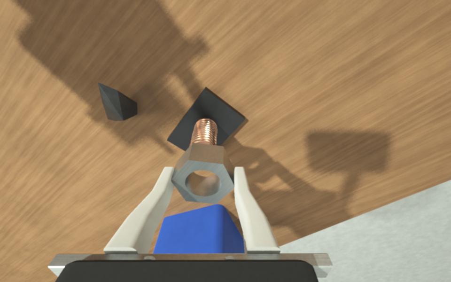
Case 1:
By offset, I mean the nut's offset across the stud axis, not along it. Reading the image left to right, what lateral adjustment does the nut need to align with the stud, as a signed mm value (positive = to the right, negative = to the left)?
-4.6 mm
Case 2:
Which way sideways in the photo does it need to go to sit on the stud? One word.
left
